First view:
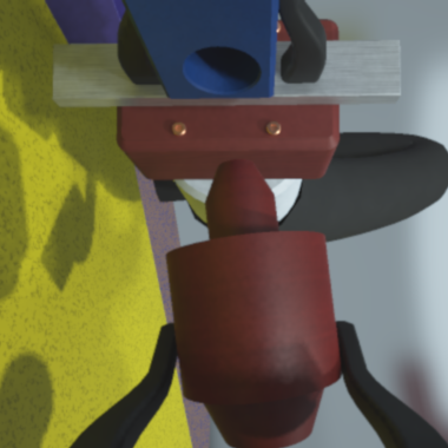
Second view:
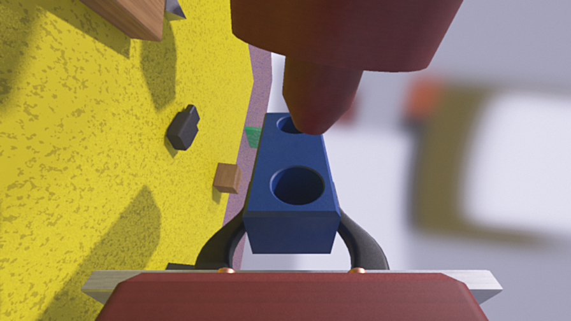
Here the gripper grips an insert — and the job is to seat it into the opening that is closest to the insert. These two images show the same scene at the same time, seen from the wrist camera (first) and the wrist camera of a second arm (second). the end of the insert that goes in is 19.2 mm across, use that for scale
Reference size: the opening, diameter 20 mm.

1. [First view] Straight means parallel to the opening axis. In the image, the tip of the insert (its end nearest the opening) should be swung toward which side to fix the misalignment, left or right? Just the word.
right
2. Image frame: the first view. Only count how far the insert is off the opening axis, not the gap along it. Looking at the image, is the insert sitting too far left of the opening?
No
